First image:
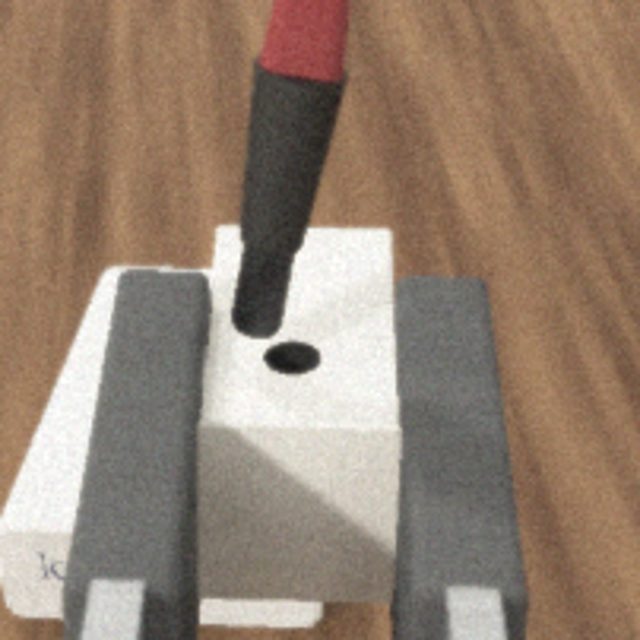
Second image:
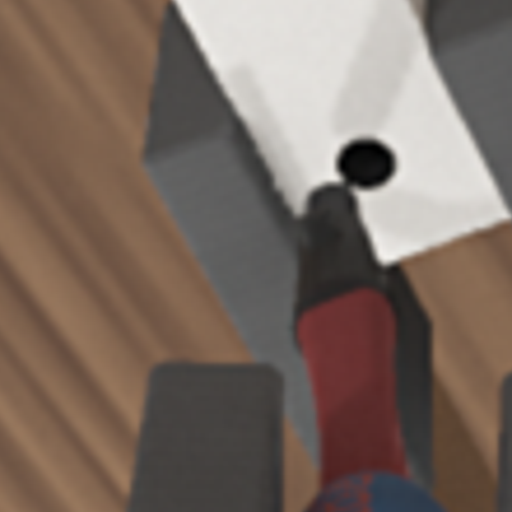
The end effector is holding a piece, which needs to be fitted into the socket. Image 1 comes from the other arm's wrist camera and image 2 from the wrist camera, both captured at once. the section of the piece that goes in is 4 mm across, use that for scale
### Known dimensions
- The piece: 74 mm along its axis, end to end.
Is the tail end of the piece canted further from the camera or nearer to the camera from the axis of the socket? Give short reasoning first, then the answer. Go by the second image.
If it were straight, the piece would be seen about 33° from end-on
It's seen about 22° from end-on
Its tail end leans 33 - 22 = 11° nearer to the camera, so its tip points further from the camera
So: nearer
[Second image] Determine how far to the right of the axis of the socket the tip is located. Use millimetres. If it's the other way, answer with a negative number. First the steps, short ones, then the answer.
Tip at (331, 203), socket at (366, 163)
Gap along the axis ≈ 2.8 mm
Pushed straight in, it lands at (332, 182)
Its miss has a component of 32.8 px to the left
Scale that way ≈ 14.04 px/mm
Offset = 32.8 / 14.04 = 2.3 mm
So: -2.3
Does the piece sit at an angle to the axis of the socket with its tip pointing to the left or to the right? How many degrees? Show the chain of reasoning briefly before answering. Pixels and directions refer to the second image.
Tip at (331, 203)
30 mm back along its center line: (353, 389)
If it were straight, that would be at (316, 469)
The difference has a component of 33.5 px to the right
At about 16.44 px/mm, that's 33.5 / 16.44 = 2.0 mm
Its tail end leans asin(2.0 / 30) = 4° that way, so its tip points to the left
So: 4° left
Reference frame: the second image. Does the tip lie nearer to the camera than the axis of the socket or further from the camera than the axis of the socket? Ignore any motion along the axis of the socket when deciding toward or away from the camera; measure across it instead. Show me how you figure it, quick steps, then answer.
The second image: tip at (331, 203), socket at (366, 163)
The first image: tip at (255, 329), socket at (292, 357)
Let g be the gap along the axis, d the offset away from the second image's camera, and s the offset to the right in the second image
s ≈ -2.3 mm
In the second image it looks 2.9 mm out along the axis: 0.53 g + 0.85 d + 0.01 s = 2.9
In the first image it looks 2.0 mm out along the axis: 0.82 g - 0.5 d - 0.26 s = 2.0
Solving: g = 2.8 mm, d = 1.7 mm
So: further
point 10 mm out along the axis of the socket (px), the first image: (295, 243)
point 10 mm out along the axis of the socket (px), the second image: (363, 241)
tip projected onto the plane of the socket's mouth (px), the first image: (254, 360)
